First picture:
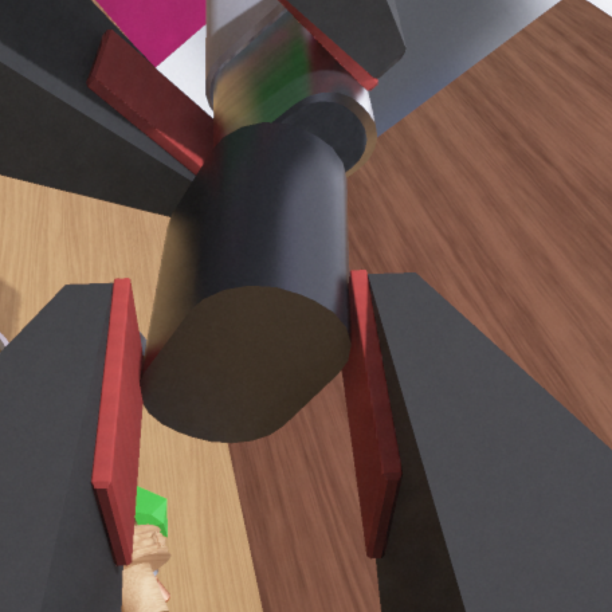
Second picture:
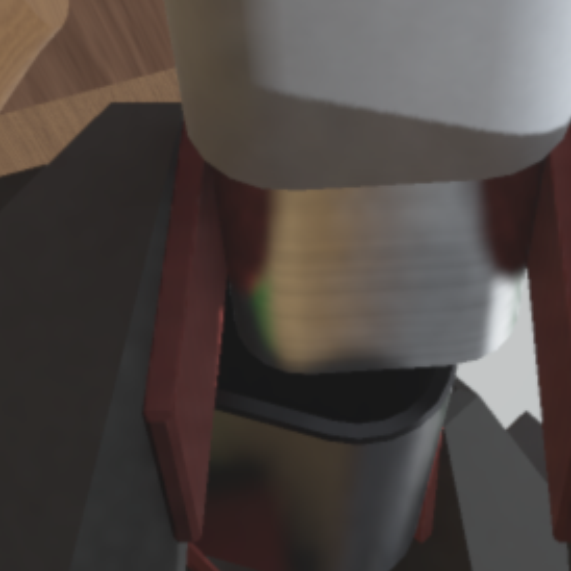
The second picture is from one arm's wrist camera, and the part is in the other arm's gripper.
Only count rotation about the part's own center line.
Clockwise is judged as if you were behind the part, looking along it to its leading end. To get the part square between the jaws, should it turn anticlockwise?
yes
